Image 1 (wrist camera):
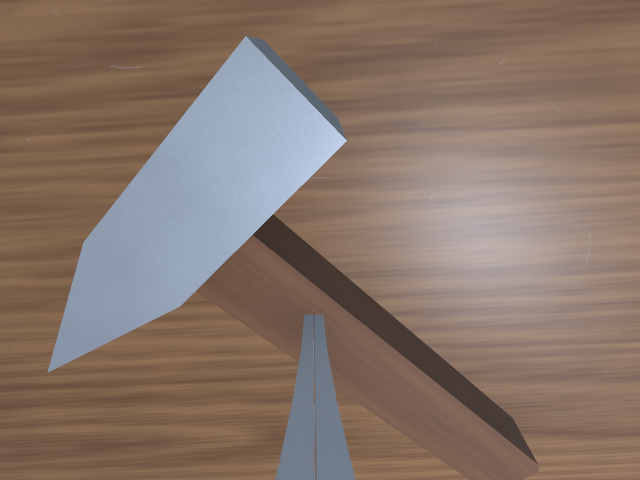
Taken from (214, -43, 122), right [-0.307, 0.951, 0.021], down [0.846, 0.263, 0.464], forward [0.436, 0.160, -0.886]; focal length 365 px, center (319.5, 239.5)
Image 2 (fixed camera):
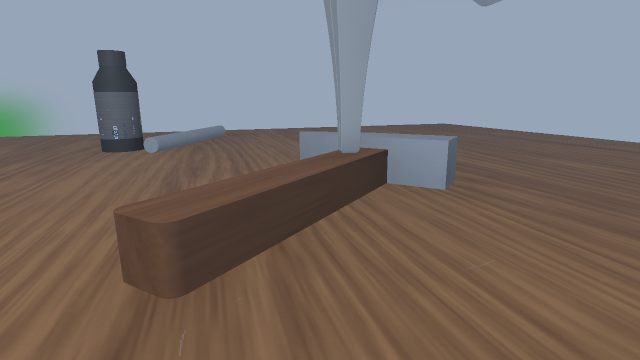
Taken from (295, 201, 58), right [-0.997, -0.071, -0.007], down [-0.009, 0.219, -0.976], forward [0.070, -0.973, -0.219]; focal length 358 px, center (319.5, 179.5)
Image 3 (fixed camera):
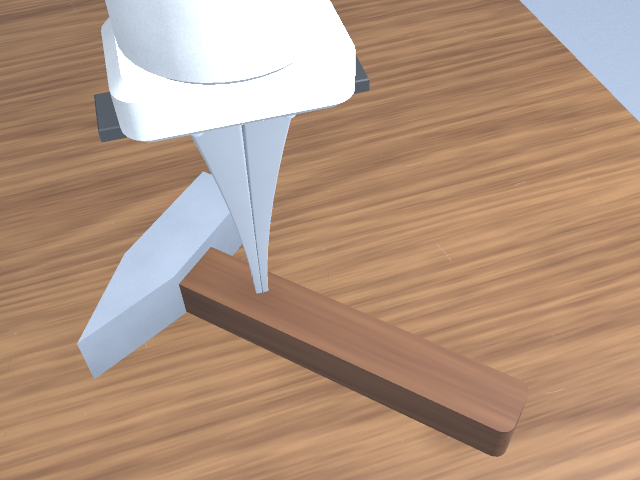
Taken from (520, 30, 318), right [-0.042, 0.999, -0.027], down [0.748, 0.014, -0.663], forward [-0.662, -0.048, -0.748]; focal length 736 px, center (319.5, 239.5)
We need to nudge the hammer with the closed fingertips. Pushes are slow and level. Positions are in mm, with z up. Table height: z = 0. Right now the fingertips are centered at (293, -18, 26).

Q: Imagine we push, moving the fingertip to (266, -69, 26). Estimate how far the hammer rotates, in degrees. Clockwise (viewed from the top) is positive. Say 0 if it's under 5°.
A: 0

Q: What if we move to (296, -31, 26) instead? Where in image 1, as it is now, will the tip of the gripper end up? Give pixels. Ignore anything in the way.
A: (275, 323)

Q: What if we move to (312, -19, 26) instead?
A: (295, 365)
